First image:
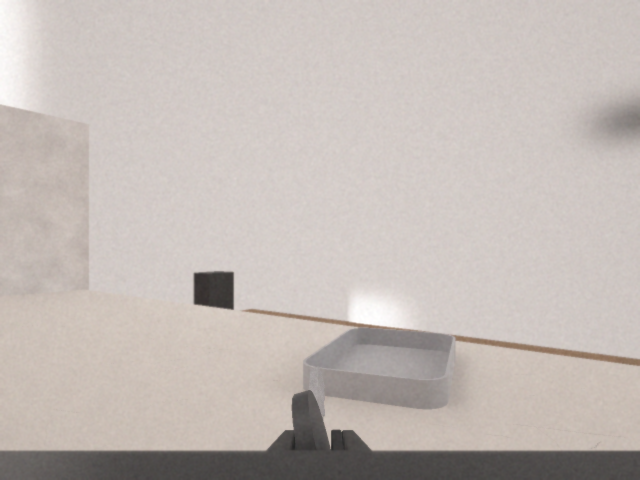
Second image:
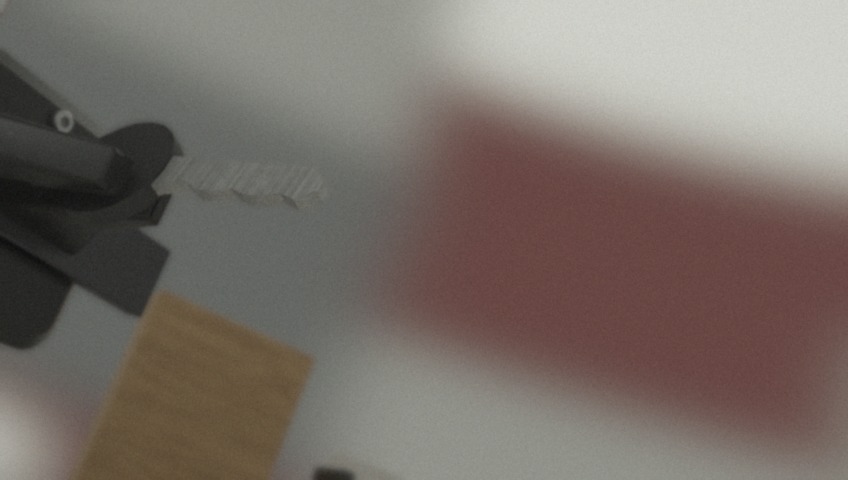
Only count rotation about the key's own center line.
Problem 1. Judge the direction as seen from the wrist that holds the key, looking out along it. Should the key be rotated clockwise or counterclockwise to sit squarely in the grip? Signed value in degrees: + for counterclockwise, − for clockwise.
-17
